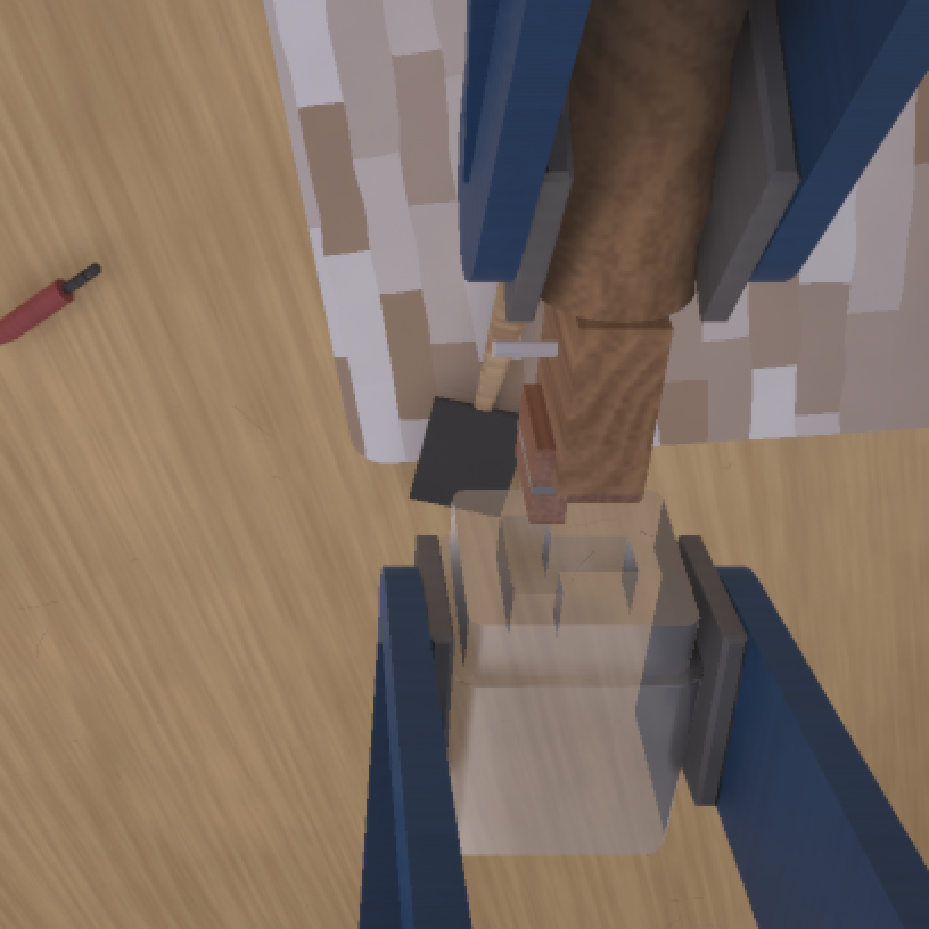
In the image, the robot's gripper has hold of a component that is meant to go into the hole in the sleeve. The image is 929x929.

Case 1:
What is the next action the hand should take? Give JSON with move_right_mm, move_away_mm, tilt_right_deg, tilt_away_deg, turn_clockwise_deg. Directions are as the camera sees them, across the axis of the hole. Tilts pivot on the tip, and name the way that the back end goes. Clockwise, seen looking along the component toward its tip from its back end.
{"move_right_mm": 0.0, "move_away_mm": 0.0, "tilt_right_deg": 0, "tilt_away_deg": 0, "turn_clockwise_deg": 0}
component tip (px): [579, 490]
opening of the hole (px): [570, 553]
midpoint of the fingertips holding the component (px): [608, 223]
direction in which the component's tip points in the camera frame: [0.00, 0.76, 0.65]
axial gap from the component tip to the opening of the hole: 7.7 mm
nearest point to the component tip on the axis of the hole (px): [579, 490]
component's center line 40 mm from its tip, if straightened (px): [639, 76]
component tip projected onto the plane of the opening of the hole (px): [570, 553]
